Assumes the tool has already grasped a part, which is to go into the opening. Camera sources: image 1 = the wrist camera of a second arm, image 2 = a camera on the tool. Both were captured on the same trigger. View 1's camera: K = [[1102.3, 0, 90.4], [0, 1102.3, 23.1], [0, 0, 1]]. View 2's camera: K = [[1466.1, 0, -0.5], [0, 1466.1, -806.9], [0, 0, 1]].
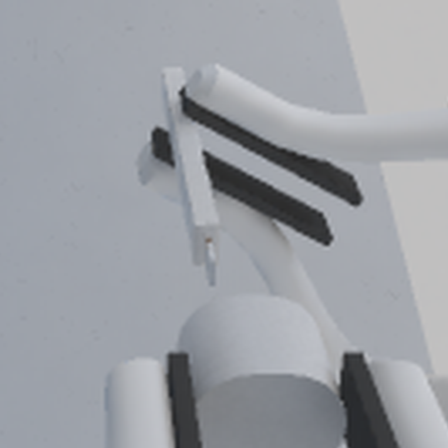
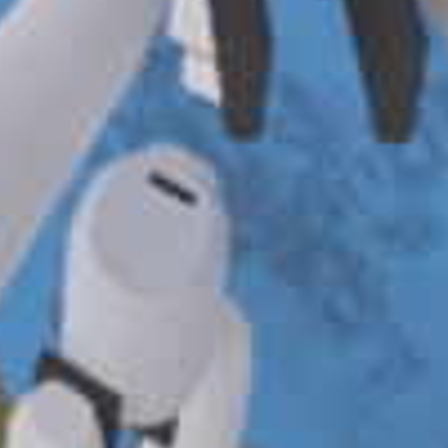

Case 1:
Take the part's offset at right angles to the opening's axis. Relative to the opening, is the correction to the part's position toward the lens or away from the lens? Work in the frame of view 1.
Toward the lens
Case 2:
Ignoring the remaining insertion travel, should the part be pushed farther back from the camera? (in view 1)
No.
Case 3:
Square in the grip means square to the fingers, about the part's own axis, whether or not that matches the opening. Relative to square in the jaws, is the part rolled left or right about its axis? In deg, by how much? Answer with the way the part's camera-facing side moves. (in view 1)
left, 31°
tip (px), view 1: (212, 273)
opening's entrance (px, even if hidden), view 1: (211, 338)
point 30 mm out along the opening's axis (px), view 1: (187, 211)
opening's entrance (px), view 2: (172, 188)
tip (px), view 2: (205, 92)
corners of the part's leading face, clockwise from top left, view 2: (186, 77), (229, 100), (226, 107), (182, 84)
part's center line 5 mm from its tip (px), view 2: (210, 53)
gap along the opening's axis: 19 mm
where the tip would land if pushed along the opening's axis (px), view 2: (190, 226)
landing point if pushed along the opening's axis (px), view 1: (230, 358)
